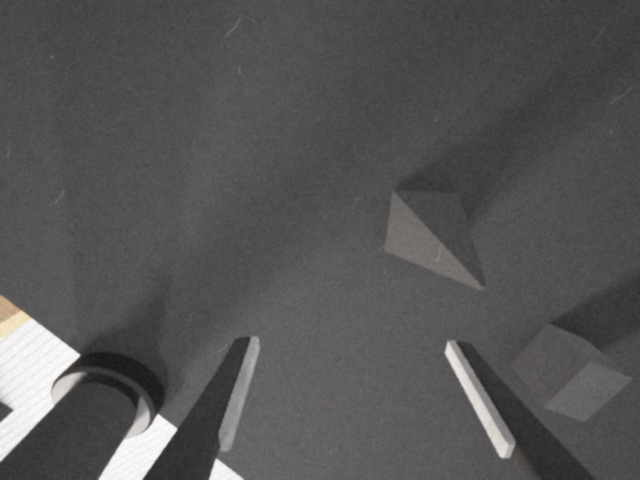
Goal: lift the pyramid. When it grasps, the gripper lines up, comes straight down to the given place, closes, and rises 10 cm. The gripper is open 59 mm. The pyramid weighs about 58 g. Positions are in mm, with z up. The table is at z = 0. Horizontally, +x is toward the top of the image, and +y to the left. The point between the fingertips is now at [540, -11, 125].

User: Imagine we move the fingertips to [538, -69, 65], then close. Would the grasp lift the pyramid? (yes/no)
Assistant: yes

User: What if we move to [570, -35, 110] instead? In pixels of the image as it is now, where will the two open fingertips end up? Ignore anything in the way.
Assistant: [336, 236] and [518, 240]

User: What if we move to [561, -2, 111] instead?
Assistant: [234, 262] and [411, 265]

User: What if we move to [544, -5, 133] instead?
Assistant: [229, 353] and [436, 358]
